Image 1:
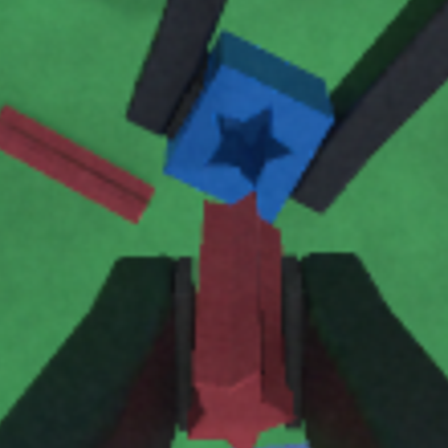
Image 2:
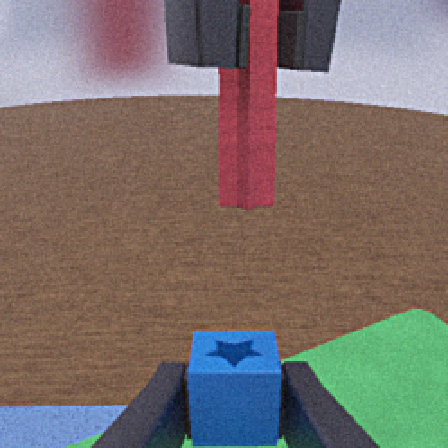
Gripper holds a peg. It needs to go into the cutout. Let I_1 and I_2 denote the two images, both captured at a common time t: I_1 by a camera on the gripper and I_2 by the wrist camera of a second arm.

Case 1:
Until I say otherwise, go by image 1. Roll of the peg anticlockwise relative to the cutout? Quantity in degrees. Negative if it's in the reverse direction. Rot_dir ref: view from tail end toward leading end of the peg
4
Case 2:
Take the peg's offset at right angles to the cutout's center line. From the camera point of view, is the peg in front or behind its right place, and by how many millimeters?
In front, 2.7 mm
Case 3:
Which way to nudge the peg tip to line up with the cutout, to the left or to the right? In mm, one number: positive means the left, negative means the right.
-2.6
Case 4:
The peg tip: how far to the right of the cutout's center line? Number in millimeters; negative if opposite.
-2.6
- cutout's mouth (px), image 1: (247, 146)
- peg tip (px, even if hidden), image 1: (237, 225)
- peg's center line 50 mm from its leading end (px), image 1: (236, 367)
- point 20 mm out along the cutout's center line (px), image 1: (249, 182)
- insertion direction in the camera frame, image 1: [0.04, -0.48, 0.88]
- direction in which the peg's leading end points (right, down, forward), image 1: [0.05, -0.47, 0.88]
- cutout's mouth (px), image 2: (234, 349)
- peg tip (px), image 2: (245, 204)
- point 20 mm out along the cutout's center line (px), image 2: (233, 289)
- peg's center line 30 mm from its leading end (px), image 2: (246, 98)
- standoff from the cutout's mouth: 46.1 mm
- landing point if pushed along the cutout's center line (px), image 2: (245, 351)
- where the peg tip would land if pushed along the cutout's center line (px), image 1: (235, 135)
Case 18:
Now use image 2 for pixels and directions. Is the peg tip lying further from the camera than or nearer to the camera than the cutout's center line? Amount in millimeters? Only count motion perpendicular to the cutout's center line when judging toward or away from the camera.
nearer, 1.0 mm
